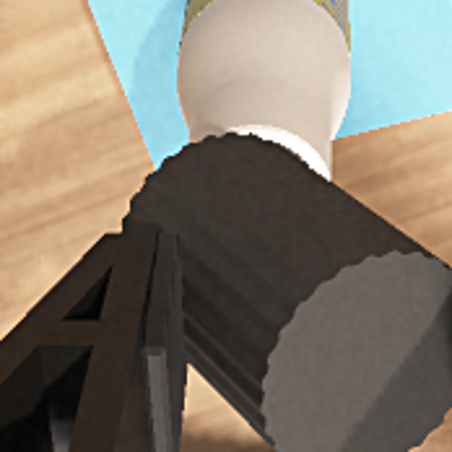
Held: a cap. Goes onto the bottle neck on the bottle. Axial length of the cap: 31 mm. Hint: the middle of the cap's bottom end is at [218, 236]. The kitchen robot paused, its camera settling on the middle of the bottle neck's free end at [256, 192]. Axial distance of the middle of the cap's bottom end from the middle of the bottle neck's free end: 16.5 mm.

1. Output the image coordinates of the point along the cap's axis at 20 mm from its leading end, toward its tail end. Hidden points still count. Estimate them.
[314, 317]
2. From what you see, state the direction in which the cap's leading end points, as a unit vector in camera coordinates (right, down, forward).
[-0.50, -0.44, 0.75]
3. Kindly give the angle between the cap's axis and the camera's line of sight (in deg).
36°
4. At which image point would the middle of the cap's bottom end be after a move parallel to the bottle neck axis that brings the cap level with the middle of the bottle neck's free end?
[225, 156]
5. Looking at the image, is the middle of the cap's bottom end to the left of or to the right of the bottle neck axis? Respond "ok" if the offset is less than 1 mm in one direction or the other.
Left
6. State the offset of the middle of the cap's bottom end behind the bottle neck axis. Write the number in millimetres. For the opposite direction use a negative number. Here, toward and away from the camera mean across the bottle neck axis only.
-4.4
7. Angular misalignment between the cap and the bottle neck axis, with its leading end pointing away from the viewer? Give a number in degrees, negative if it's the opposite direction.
10
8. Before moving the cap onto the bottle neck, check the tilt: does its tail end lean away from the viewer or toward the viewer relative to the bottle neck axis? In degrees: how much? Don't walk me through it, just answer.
Toward, 10°
